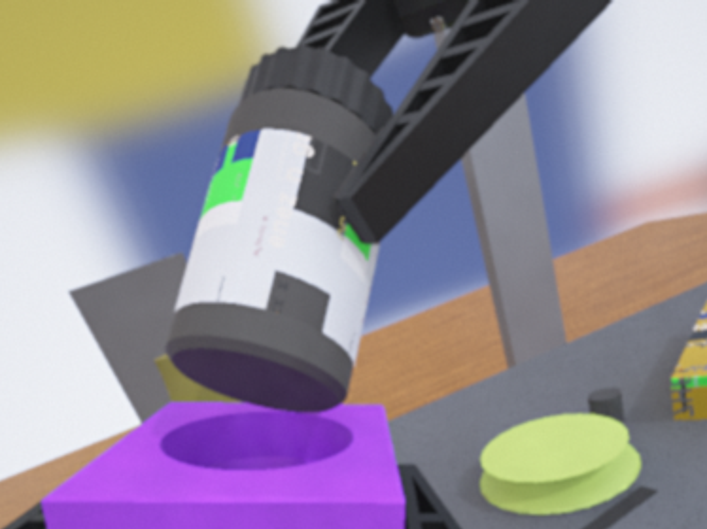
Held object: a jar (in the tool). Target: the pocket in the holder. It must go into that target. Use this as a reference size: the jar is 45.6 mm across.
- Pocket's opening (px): (260, 436)
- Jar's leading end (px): (257, 385)
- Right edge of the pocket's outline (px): (352, 432)
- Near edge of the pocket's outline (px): (262, 470)
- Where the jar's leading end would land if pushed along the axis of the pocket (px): (261, 444)
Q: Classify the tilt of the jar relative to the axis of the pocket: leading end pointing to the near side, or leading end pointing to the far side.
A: Near side
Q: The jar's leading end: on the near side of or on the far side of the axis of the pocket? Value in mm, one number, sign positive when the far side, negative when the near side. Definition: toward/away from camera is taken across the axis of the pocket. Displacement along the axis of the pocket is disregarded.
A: -7
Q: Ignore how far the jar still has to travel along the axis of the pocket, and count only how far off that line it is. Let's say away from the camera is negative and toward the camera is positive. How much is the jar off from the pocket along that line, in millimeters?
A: +7 mm
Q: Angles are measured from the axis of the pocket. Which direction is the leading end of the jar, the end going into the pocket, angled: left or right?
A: left
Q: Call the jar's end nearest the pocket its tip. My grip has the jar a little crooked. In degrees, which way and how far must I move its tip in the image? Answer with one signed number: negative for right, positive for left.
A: -16°
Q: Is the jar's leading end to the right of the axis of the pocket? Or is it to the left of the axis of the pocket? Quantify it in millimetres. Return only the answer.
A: 0 mm
